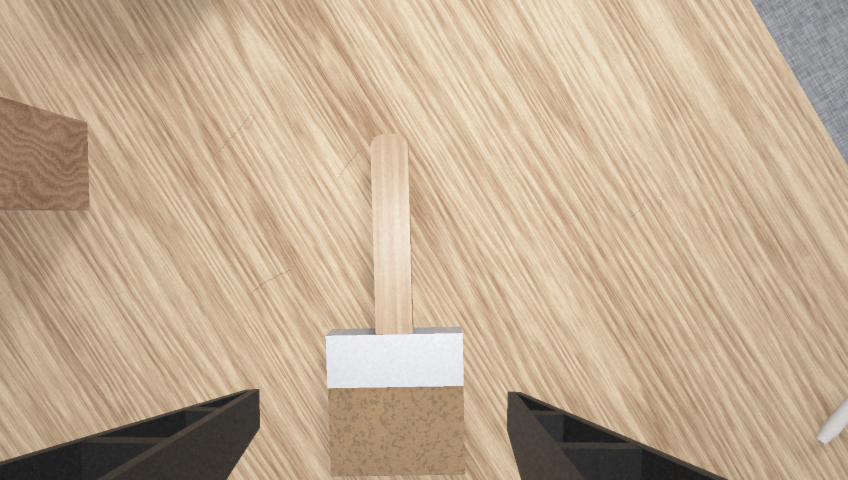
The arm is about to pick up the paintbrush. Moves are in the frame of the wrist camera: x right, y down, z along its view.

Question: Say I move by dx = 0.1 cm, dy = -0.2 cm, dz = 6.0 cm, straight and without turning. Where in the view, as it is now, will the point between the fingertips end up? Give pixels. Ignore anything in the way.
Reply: (399, 343)

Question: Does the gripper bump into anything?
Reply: No
